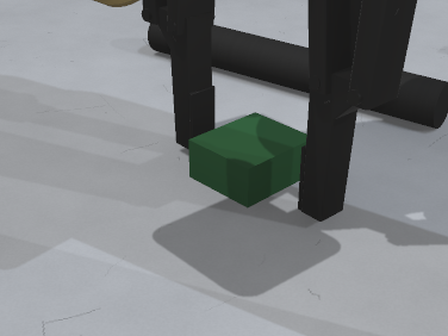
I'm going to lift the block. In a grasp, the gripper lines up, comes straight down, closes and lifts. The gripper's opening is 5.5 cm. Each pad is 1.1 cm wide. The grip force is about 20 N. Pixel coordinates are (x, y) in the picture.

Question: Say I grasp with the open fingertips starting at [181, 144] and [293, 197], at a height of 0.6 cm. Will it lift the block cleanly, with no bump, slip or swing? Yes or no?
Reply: Yes
